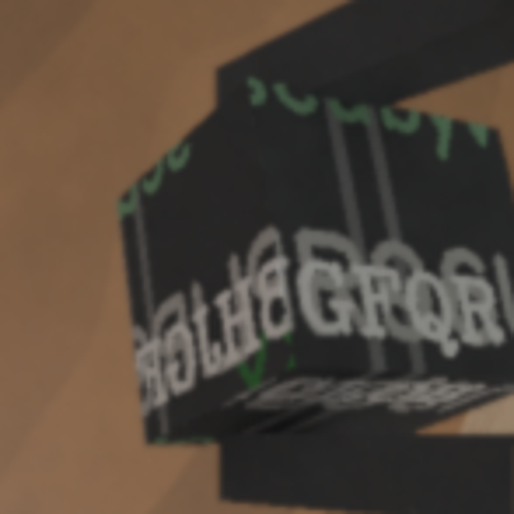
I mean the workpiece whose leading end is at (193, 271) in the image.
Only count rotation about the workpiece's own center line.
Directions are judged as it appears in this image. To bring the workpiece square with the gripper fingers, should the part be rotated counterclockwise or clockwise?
Clockwise
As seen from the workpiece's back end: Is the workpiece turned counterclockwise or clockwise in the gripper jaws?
Clockwise
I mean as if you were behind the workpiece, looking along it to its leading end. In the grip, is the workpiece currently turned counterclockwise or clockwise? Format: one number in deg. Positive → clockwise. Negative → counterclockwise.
14
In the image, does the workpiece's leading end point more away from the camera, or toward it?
Toward
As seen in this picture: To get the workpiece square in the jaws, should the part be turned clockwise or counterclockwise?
Clockwise
